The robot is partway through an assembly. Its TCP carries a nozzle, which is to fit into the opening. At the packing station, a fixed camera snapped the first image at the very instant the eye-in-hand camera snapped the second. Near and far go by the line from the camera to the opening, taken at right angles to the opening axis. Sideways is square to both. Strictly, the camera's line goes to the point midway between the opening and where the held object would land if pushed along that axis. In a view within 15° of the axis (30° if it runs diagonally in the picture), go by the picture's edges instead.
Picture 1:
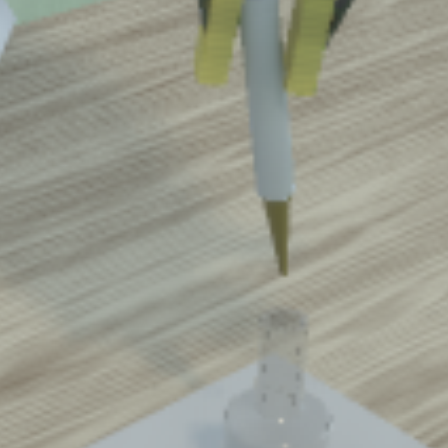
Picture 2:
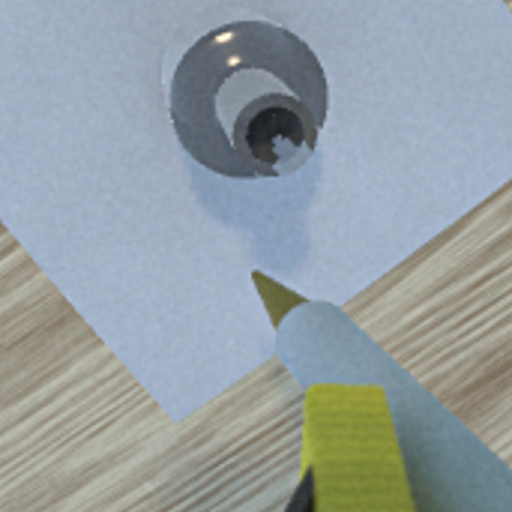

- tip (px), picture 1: (283, 275)
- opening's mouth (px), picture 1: (284, 320)
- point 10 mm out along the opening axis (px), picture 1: (286, 290)
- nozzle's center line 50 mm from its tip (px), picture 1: (269, 126)
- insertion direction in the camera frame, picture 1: [-0.08, 0.89, 0.45]
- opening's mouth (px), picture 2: (275, 135)
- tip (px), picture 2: (255, 275)
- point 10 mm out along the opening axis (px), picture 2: (285, 149)
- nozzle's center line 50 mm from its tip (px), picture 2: (369, 398)
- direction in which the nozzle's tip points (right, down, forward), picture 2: [-0.26, -0.20, 0.94]
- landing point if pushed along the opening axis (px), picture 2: (255, 274)
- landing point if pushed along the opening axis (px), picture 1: (283, 276)

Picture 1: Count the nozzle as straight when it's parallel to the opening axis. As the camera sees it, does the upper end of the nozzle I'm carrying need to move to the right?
Yes

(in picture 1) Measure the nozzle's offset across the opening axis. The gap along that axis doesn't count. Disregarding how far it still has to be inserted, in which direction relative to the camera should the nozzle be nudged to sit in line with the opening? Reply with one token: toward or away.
toward

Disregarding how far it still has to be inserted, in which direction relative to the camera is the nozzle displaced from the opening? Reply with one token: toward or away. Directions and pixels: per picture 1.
away

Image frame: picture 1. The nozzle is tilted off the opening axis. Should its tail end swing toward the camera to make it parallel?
no

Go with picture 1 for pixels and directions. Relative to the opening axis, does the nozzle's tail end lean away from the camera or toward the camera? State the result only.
toward
